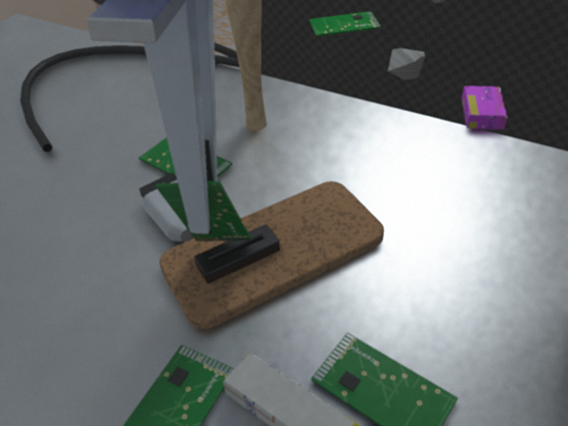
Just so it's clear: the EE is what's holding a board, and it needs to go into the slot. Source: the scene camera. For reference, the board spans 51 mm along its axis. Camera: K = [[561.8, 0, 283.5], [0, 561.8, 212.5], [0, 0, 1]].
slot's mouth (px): [237, 248]
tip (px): [223, 239]
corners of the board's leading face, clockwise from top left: [197, 238], [251, 237], [251, 240], [196, 241]
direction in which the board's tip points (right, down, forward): [0.19, 0.47, 0.86]
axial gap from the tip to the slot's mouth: 1.8 mm
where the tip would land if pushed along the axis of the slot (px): [224, 242]
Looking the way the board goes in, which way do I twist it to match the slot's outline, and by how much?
Counterclockwise, 36°
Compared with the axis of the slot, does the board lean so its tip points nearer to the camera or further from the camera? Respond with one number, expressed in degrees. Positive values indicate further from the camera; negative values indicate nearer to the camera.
15
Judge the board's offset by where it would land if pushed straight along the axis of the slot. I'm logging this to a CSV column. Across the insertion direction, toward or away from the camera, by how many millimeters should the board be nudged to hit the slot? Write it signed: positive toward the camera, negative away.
5.2
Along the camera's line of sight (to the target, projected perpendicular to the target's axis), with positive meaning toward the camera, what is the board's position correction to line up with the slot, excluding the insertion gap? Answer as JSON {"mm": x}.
{"mm": 5.2}
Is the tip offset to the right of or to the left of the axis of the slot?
left
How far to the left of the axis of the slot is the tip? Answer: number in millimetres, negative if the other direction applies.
5.5
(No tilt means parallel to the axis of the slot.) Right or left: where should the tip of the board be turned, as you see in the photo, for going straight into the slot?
left
